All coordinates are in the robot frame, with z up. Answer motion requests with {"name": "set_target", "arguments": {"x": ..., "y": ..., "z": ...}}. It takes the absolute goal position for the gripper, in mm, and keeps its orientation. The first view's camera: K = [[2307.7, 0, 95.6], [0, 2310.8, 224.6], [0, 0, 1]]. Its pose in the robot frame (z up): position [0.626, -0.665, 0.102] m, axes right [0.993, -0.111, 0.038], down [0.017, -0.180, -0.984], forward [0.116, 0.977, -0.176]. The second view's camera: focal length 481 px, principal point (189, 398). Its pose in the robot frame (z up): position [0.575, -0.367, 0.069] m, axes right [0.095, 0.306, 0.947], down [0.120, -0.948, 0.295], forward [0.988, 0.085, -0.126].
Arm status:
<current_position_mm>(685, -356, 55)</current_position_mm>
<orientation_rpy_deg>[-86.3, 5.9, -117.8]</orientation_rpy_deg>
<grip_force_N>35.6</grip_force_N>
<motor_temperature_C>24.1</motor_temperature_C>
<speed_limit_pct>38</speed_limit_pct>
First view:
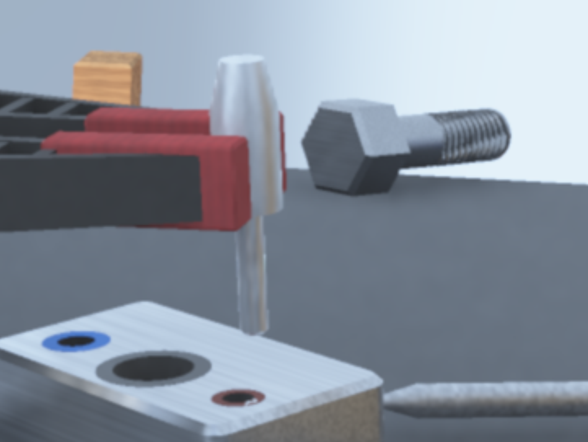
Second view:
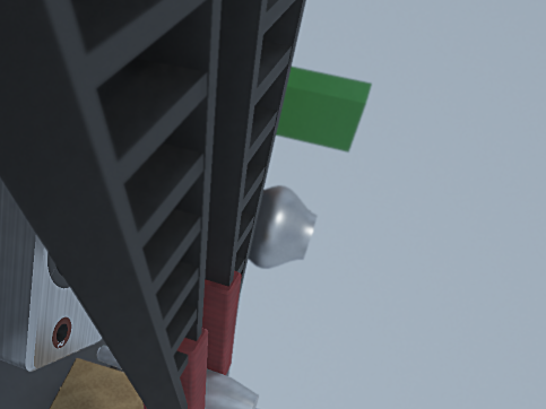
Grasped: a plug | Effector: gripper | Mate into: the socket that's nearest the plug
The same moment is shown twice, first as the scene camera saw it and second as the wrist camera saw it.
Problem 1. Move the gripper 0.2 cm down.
{"name": "set_target", "arguments": {"x": 685, "y": -356, "z": 53}}

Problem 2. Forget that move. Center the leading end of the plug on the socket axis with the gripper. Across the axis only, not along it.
{"name": "set_target", "arguments": {"x": 682, "y": -355, "z": 55}}
